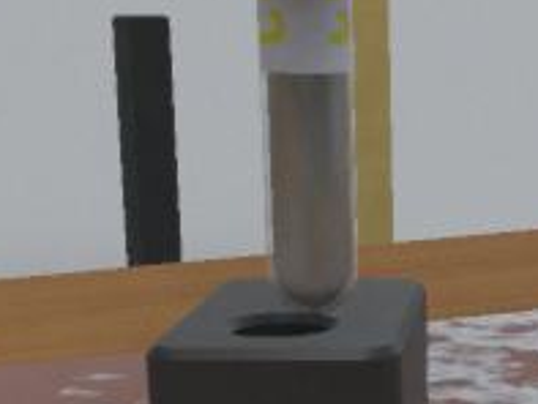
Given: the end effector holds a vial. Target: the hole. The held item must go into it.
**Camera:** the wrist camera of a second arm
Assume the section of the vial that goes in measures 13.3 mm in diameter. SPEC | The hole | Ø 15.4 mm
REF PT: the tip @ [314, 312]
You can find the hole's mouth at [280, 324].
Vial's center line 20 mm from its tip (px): [310, 178]
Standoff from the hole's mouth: 3.4 mm
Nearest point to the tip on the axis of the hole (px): [279, 303]
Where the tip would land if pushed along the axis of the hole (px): [315, 334]
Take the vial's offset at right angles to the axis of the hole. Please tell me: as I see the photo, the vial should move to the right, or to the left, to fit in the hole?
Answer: To the left
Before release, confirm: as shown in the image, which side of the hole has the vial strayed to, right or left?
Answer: Right
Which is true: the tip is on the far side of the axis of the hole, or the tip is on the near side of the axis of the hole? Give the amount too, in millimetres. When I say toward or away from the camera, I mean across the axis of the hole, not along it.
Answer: 7.7 mm to the near side
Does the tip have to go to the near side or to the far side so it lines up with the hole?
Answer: Far side
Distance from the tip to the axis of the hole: 9.3 mm
